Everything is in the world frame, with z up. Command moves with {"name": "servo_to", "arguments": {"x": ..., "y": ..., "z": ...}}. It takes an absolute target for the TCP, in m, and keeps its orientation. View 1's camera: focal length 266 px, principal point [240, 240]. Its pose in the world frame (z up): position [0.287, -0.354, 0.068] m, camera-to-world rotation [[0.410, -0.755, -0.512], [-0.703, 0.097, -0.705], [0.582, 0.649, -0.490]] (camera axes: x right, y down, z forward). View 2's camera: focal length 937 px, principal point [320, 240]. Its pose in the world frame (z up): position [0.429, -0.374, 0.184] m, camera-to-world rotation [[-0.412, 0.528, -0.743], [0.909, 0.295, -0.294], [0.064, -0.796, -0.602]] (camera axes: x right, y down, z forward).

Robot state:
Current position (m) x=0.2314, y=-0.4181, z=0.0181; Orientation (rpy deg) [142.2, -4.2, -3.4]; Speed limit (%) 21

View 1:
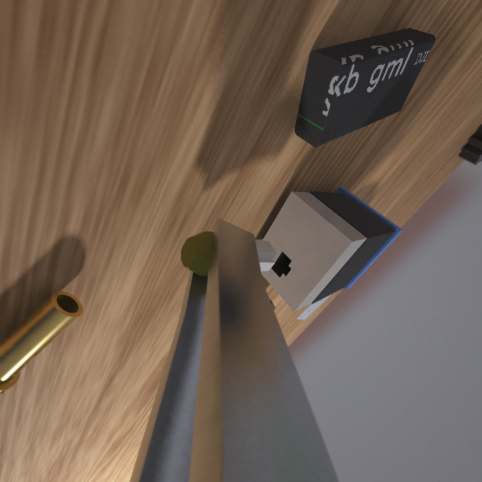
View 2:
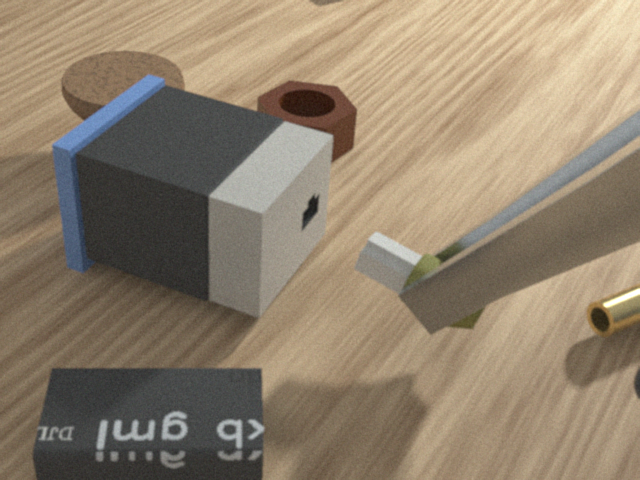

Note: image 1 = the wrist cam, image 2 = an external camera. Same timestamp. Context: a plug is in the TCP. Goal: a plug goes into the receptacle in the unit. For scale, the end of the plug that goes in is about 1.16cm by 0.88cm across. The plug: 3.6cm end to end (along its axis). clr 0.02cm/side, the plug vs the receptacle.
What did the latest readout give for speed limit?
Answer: 21%
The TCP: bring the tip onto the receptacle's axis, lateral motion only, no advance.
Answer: {"name": "servo_to", "arguments": {"x": 0.2199, "y": -0.4181, "z": 0.0161}}
